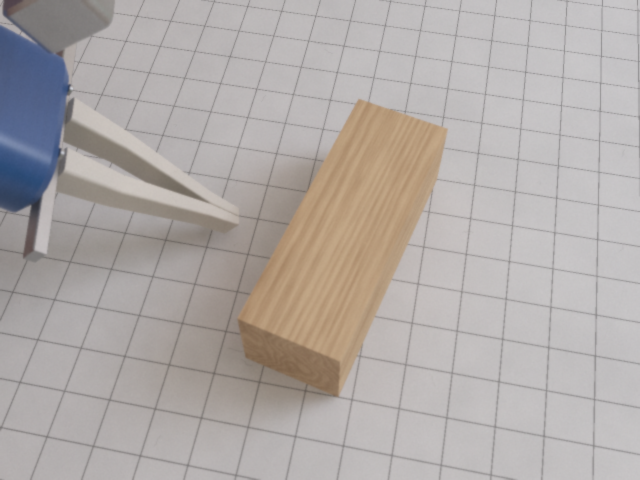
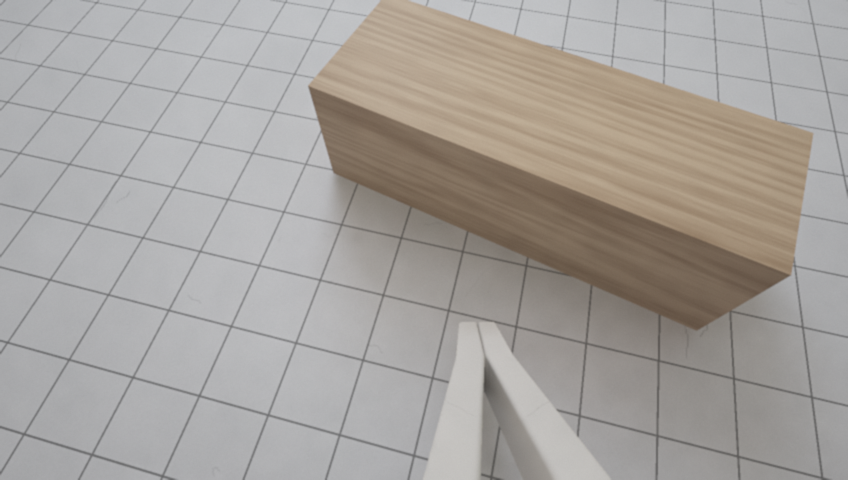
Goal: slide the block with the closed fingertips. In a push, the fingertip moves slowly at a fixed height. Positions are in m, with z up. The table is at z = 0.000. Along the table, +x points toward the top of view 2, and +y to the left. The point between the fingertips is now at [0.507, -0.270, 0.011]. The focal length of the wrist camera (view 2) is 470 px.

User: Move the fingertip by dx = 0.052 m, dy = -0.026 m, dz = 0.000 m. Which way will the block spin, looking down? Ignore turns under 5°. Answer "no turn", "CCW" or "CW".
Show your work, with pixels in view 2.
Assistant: The push goes from [476, 340] to [546, 189].
In view 2, it goes mostly up.
The center of mass is at [536, 156]. Projected to the push's height, it's at [529, 175].
The push's line passes right of the center of mass.
Pushing up, right of the center of mass, turns it counterclockwise.
Answer: CCW

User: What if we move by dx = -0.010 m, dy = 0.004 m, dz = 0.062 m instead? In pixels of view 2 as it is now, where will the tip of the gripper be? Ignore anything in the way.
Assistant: [490, 292]

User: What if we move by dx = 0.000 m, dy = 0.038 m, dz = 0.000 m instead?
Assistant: [344, 340]
